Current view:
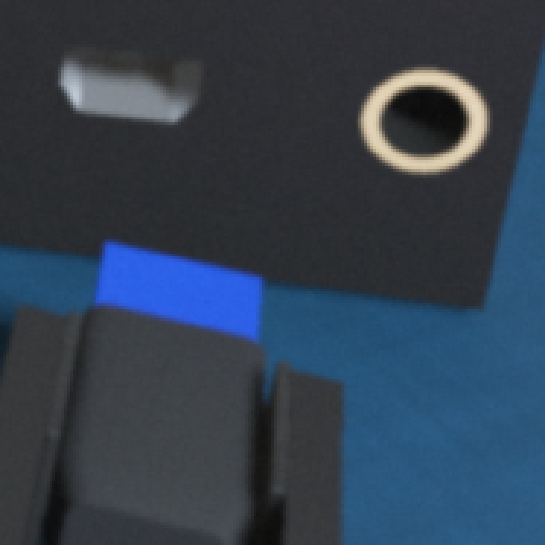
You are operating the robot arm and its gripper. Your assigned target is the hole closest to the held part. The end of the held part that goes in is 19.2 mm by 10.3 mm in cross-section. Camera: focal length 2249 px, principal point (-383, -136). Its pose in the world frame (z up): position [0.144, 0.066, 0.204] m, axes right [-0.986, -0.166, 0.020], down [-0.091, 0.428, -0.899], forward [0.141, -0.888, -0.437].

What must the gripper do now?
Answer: Swing the held part's back end 4° to the right, pivoting on its tip. Roll it 3° anticlockwise, as seen from its back end. Move the held part 5.9 mm to the left and 1.1 mm nearer to the camera. Then push it straight in.
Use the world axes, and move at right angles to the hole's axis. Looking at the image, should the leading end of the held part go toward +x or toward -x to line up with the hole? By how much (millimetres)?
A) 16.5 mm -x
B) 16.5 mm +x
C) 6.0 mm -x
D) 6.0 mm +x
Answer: D
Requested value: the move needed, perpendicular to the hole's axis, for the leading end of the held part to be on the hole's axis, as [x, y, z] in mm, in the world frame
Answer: [6.0, -0.3, 0.3]
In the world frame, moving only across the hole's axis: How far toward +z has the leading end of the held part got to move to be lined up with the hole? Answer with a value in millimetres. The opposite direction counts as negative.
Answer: 0.3
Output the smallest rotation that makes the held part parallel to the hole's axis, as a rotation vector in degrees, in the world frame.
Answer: [-1, 0, 5]
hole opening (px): (130, 85)
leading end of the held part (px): (175, 292)
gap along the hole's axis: 49.1 mm
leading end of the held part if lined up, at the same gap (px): (127, 283)
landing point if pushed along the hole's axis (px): (172, 92)
